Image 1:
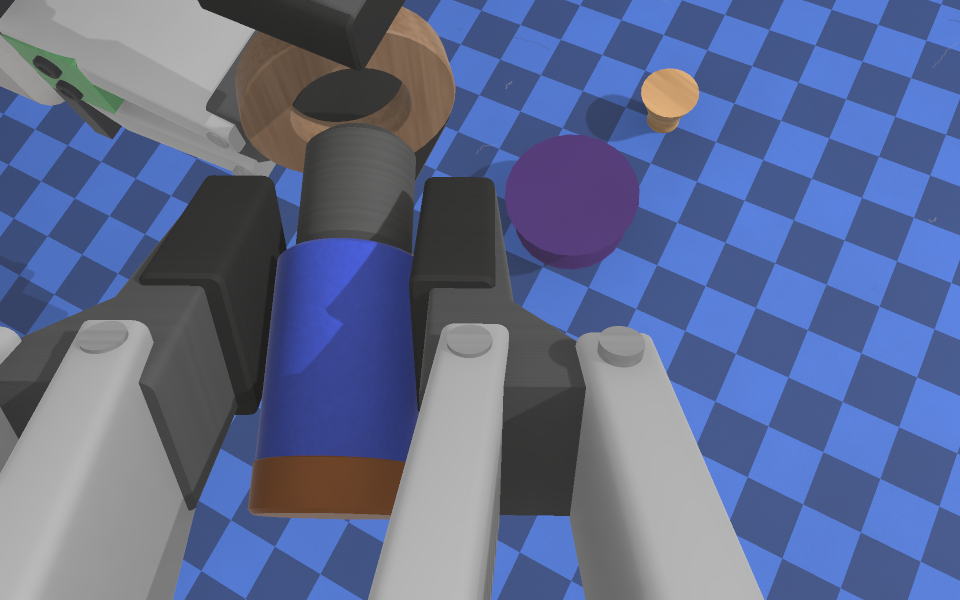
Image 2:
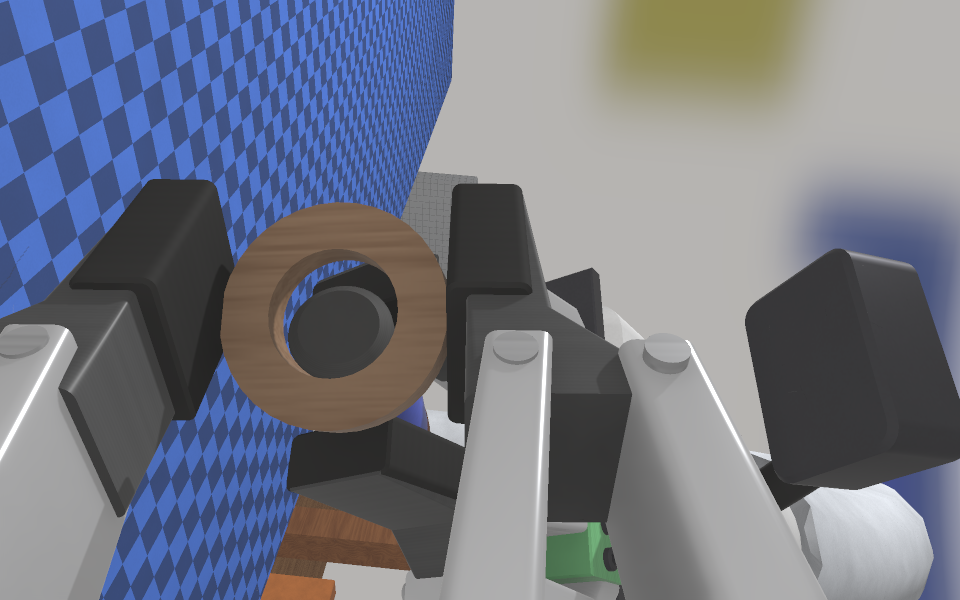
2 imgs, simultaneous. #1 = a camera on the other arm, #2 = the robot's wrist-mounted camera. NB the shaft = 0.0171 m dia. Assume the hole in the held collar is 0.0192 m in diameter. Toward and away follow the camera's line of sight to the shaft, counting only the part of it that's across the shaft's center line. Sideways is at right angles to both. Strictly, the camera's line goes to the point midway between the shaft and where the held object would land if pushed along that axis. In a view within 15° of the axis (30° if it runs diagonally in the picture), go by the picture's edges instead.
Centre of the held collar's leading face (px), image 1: x=352, y=112
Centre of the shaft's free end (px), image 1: x=362, y=145
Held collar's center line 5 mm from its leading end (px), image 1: x=346, y=87
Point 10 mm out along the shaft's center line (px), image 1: x=366, y=91
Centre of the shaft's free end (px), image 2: x=338, y=325
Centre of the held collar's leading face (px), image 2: x=344, y=320
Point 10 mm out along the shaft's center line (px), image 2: x=326, y=295
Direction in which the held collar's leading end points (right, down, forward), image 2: [0.09, 0.23, 0.97]
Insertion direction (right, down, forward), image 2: [0.01, 0.49, 0.87]
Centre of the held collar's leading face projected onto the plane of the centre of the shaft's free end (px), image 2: x=349, y=334
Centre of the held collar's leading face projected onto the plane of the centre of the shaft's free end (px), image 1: x=350, y=139

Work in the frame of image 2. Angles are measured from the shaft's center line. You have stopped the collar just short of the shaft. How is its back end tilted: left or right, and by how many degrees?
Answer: Left, 10.8°

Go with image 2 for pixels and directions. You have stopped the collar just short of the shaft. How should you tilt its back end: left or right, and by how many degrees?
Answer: Right, 10.8°

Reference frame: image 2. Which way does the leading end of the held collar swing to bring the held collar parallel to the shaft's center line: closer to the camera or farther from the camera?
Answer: Closer

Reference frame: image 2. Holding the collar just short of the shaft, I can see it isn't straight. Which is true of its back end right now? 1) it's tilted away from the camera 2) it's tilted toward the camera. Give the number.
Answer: 2

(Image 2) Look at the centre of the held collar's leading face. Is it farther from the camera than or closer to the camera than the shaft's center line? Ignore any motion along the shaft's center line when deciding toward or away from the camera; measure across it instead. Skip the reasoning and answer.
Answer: Closer

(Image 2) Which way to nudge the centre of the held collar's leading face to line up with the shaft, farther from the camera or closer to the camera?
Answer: Farther

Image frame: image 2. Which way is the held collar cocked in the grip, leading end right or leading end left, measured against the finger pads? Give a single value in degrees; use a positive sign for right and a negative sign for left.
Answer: 6.0
